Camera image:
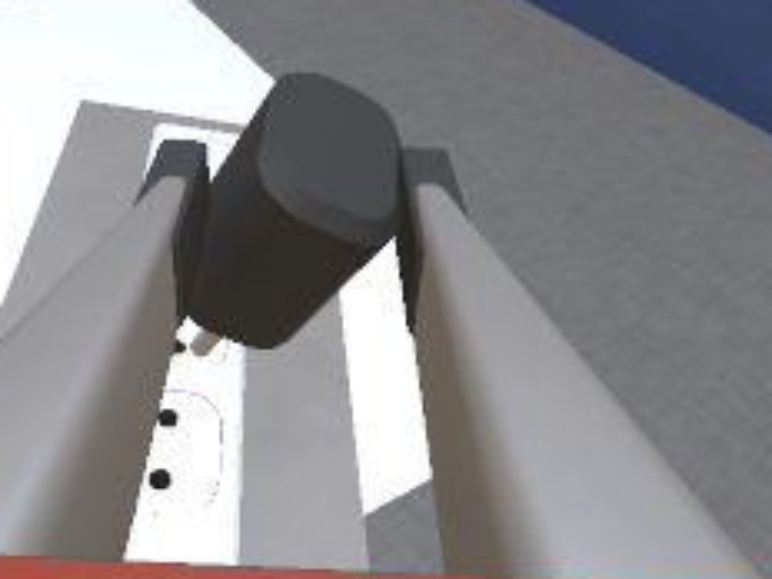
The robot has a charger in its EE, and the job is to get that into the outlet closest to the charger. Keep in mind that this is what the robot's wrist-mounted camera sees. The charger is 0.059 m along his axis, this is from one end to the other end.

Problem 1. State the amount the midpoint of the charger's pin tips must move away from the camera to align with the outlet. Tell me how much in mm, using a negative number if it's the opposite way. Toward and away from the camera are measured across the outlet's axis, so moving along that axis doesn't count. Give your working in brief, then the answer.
Tip at (207, 311), outlet at (164, 447)
Gap along the axis ≈ 58.9 mm
Pushed straight in, it lands at (179, 466)
Its miss has a component of 16.5 px nearer to the camera
Scale that way ≈ 3.31 px/mm
Offset = 16.5 / 3.31 = 5.0 mm
So: 5.0

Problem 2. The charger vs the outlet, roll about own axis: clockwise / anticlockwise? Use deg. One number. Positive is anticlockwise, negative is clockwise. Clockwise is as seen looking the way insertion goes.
-4

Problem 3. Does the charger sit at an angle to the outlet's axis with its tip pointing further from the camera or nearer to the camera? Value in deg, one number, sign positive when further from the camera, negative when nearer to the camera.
11

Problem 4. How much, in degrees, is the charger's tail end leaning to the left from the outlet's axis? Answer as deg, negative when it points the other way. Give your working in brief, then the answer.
Tip at (207, 311)
50 mm back along its center line: (319, 173)
If it were straight, that would be at (243, 114)
The difference has a component of 82.1 px to the right
At about 5.76 px/mm, that's 82.1 / 5.76 = 14.3 mm
Its tail end leans asin(14.3 / 50) = 17° that way, so its tip points to the left
So: -17
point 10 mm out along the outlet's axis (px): (167, 425)
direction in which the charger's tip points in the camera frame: [-0.46, 0.56, 0.69]
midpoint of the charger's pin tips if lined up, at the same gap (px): (188, 292)
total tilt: 20°
